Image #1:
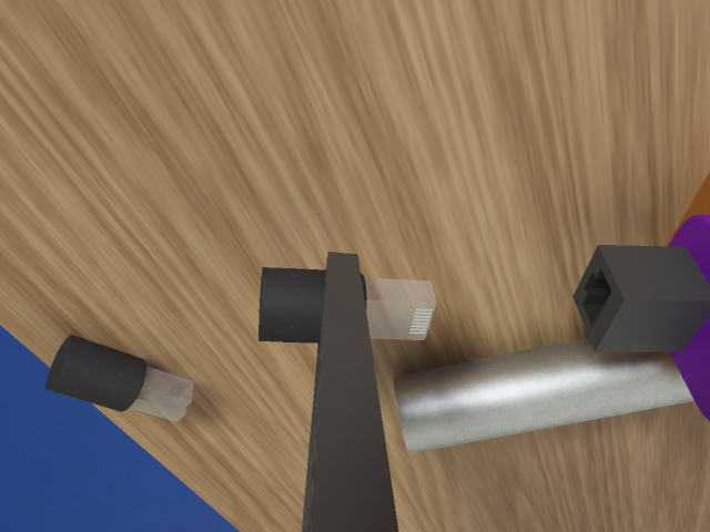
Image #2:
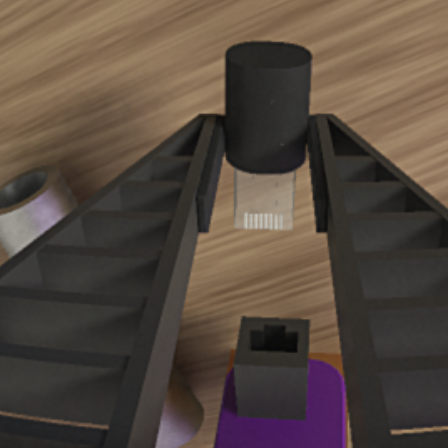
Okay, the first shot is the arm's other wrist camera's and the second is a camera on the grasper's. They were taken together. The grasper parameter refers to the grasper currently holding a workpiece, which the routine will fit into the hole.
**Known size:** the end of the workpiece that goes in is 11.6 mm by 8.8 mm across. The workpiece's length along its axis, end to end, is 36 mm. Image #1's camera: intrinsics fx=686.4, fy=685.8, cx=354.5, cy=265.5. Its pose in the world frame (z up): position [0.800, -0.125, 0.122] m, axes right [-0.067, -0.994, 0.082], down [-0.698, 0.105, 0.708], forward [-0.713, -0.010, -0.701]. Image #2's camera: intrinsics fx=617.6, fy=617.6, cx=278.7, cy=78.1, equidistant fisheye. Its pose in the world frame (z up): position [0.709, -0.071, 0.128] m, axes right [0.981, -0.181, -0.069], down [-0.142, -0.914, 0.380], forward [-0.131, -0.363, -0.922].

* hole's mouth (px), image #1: [596, 298]
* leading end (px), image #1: [428, 310]
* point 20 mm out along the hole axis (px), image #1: [511, 297]
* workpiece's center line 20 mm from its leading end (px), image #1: [336, 307]
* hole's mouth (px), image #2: [273, 341]
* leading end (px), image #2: [263, 220]
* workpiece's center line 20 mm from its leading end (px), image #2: [266, 134]
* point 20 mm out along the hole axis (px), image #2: [272, 281]
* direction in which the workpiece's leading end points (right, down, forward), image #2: [-0.04, 0.92, 0.38]
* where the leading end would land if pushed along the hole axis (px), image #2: [267, 350]
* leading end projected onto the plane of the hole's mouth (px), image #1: [599, 312]
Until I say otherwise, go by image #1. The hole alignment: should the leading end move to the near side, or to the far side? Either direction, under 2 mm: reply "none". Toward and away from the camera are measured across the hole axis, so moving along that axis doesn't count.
none
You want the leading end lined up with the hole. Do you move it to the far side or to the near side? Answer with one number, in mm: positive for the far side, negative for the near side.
+1
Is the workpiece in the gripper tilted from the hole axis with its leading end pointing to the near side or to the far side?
far side
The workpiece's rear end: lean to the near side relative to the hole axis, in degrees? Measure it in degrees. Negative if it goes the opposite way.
+2
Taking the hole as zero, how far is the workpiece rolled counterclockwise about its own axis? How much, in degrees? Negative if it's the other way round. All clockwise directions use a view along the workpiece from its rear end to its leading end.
+4
